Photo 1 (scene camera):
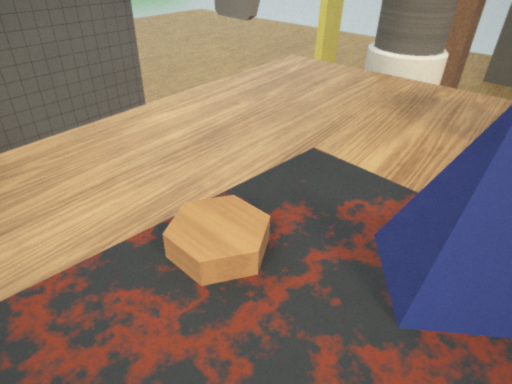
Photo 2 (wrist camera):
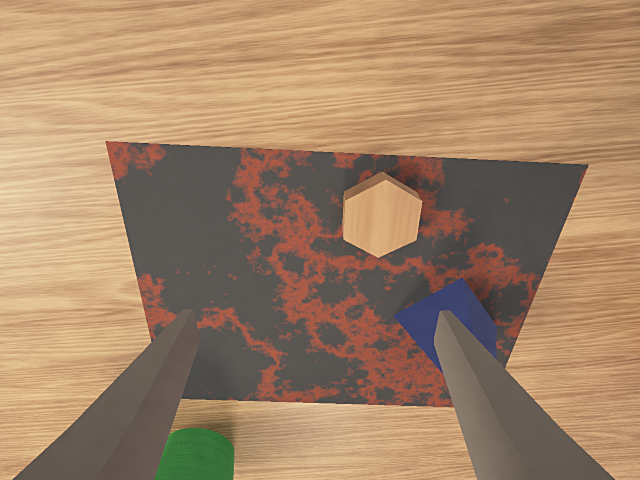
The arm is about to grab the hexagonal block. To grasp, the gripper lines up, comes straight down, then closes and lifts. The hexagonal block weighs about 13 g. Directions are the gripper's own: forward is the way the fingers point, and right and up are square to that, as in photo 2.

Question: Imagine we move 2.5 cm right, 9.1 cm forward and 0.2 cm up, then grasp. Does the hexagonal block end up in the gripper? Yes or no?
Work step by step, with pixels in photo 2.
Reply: Open fingertips: [284, 214] and [437, 215]
Their height above the table: 0.7 cm
Way in: clear.
The fingers overlap it by 0.7 cm from their tips.
Width at the pads: 4.2 cm
Once gripped, the pads press on it head-on.
Weight: about 13 g
Center of mass: [380, 215], 0.1 cm horizontally from the middle of where it's gripped
The pads can hold that.
Answer: Yes

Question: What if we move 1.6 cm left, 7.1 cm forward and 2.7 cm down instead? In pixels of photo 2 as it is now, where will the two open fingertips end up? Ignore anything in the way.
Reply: [211, 275] and [366, 276]

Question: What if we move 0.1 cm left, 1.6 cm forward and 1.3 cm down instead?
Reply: [210, 321] and [420, 322]

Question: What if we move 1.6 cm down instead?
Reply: [203, 355] and [430, 356]

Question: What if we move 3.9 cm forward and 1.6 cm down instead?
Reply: [225, 295] and [409, 296]

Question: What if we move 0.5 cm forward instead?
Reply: [200, 315] and [433, 316]

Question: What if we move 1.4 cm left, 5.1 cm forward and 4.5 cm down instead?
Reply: [209, 322] and [371, 323]

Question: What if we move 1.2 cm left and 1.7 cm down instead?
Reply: [171, 357] and [398, 358]

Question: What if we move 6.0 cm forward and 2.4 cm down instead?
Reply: [235, 282] and [399, 283]
